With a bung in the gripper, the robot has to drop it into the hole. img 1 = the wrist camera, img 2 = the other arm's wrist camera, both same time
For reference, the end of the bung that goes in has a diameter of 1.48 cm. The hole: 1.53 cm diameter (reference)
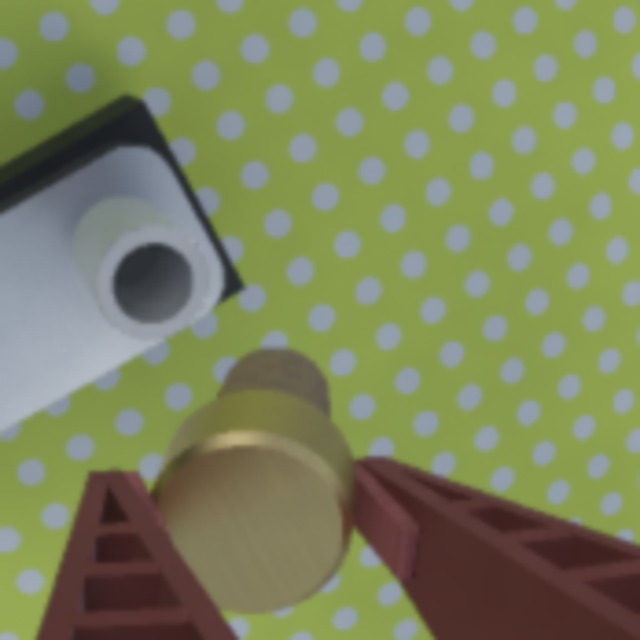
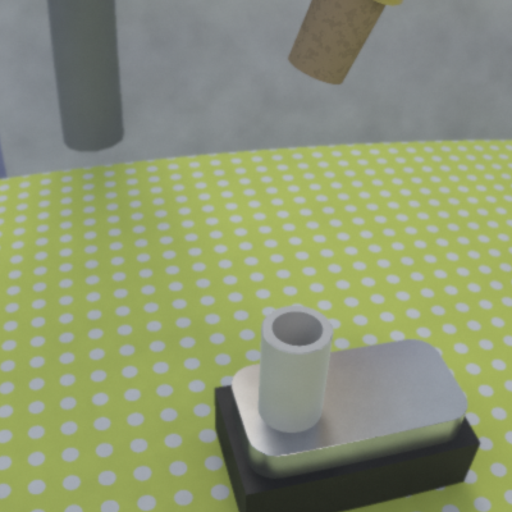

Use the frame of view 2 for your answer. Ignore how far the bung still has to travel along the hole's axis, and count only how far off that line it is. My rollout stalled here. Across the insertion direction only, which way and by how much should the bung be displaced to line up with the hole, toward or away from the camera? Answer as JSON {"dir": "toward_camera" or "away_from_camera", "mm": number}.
{"dir": "away_from_camera", "mm": 3.5}

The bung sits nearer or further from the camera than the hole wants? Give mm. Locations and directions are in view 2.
Nearer, 3.5 mm.

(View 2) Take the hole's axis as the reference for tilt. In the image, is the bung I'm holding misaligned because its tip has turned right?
No

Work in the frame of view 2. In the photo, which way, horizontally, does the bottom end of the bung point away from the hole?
Left

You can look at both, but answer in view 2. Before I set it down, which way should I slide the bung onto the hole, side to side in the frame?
Right
